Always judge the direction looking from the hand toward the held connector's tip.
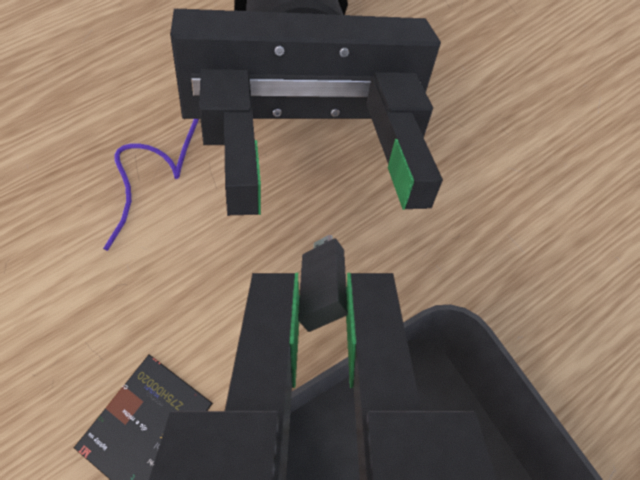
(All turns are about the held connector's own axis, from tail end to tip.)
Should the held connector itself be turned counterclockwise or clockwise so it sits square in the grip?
Clockwise
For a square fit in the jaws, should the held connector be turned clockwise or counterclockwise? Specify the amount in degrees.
Clockwise, 31.5 degrees
